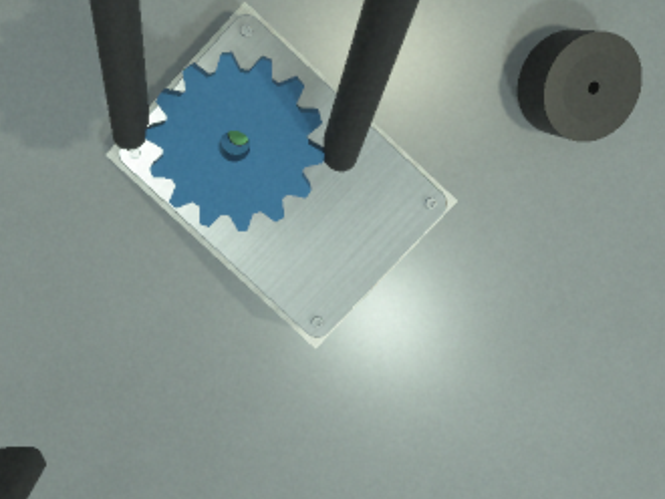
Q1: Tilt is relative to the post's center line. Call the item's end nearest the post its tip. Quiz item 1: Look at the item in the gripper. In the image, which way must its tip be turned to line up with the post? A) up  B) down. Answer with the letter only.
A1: B

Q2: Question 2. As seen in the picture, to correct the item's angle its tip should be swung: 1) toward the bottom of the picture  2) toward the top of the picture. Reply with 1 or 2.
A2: 1

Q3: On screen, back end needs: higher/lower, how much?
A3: Higher, 14°

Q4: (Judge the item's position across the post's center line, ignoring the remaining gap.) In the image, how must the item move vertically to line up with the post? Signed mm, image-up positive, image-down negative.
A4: +3.9 mm

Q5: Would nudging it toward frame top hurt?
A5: No
